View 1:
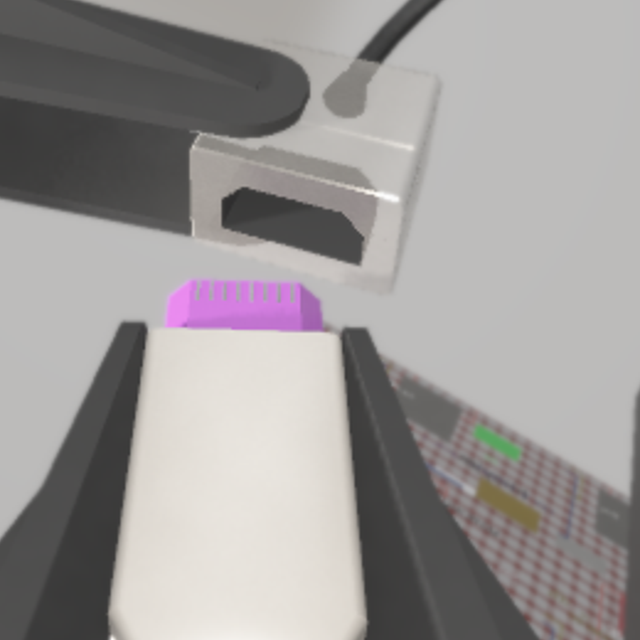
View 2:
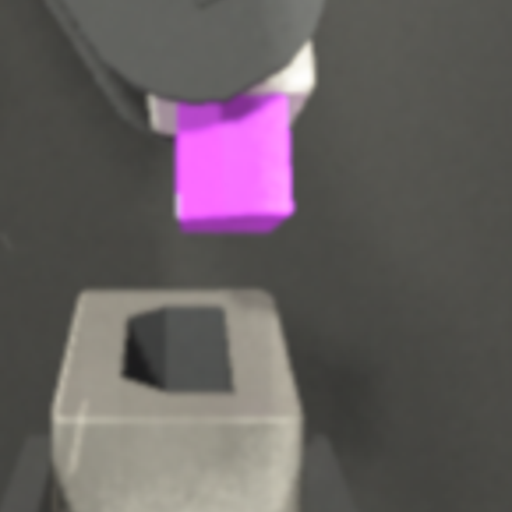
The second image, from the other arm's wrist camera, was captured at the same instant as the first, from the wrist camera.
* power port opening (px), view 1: (290, 223)
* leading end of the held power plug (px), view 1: (244, 301)
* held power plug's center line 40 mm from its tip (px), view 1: (237, 592)
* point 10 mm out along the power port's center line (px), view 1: (270, 270)
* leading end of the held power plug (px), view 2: (230, 224)
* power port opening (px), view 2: (176, 345)
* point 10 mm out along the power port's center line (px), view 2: (175, 244)
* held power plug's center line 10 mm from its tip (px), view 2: (226, 119)
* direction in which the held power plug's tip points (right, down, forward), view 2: [0.02, 0.97, -0.26]
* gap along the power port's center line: 12.7 mm
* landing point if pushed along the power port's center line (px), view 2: (230, 355)
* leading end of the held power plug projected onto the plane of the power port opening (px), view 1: (271, 241)

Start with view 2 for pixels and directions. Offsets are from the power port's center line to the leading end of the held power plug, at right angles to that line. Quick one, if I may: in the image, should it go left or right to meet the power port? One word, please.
left

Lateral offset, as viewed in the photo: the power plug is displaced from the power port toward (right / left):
Right

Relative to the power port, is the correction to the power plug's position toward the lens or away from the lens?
Away from the lens

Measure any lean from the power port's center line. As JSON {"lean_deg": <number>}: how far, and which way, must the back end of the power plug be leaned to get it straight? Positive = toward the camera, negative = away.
{"lean_deg": 19}

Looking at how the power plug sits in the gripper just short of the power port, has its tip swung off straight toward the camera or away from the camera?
Its tip has swung 19° toward the camera.

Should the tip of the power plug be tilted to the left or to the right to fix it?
The tip should be tilted to the left.

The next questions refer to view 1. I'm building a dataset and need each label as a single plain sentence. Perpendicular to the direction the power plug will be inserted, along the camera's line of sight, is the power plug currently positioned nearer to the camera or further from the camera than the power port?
It is positioned further from the camera.

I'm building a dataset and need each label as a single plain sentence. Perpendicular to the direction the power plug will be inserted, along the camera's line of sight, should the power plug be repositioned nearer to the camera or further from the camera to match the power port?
It should be repositioned nearer to the camera.

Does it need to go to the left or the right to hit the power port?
right

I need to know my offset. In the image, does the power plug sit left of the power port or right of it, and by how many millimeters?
Left of it, 1.5 mm
